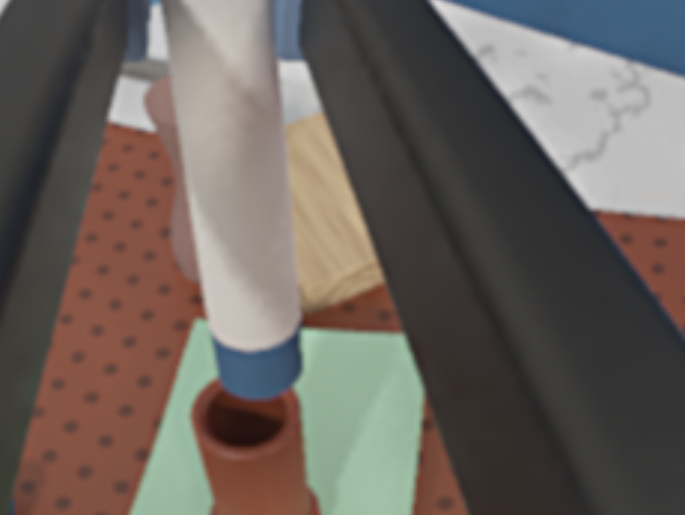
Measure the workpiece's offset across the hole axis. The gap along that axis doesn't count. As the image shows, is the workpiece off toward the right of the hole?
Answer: Yes

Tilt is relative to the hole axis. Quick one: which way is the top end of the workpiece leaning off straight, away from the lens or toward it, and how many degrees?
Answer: Away from the lens, 8°

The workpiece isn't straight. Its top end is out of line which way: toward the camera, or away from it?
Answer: away

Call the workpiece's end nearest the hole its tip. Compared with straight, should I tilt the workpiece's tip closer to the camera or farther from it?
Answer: Farther from the camera.
